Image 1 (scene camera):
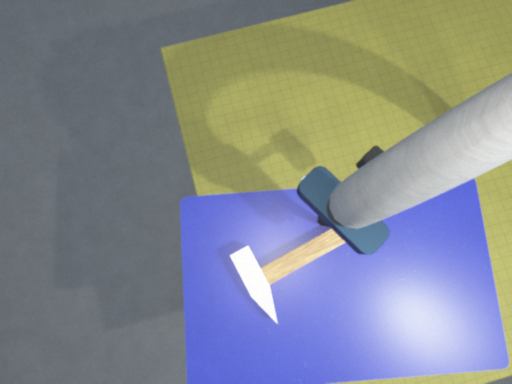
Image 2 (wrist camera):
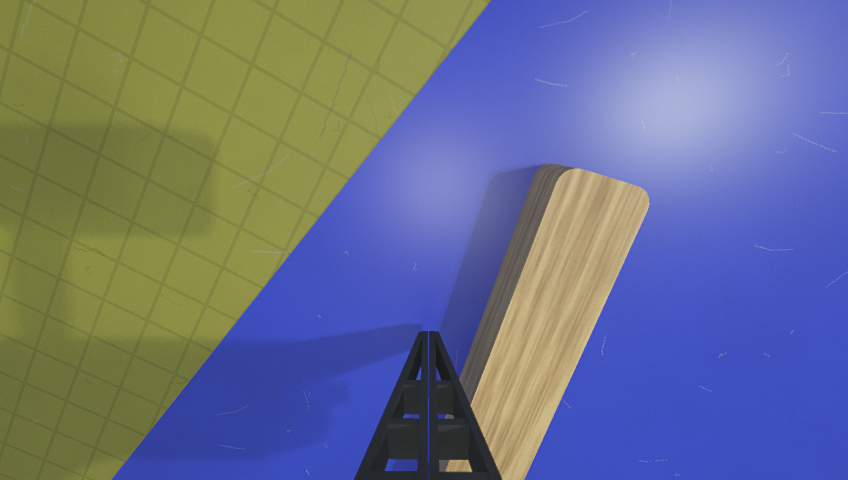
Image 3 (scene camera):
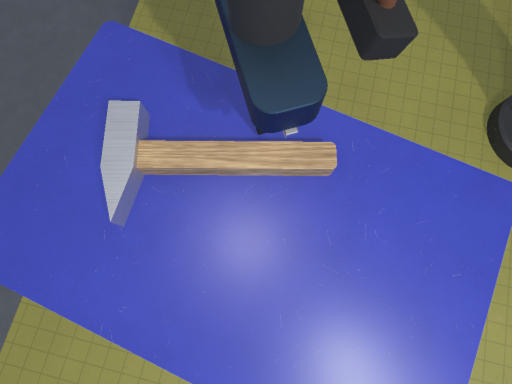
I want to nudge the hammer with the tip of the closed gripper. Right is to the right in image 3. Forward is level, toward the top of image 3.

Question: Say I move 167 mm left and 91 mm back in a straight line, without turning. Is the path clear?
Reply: No.
